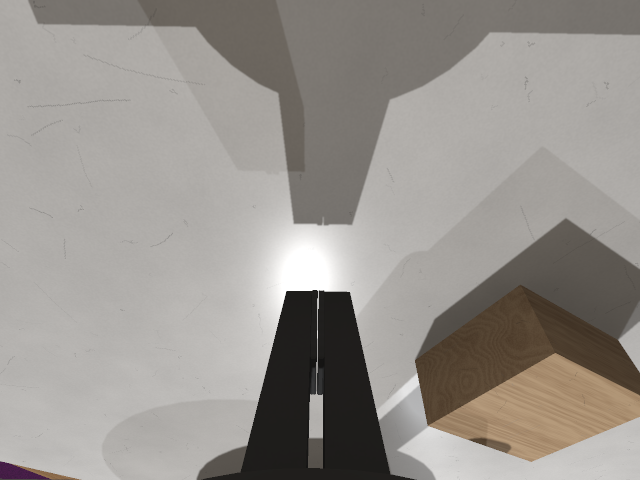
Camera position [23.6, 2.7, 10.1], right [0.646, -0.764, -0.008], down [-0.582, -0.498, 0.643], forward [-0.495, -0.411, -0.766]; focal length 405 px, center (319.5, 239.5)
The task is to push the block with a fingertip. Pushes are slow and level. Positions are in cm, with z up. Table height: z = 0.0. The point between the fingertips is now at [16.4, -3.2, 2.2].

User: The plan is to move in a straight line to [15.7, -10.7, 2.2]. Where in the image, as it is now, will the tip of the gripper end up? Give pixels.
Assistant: [457, 403]

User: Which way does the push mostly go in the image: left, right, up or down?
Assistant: right

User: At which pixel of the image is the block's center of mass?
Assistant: [526, 381]

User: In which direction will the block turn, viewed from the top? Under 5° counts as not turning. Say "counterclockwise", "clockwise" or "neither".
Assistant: counterclockwise

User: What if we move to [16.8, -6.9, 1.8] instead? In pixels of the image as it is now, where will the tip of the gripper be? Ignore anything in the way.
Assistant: [410, 341]
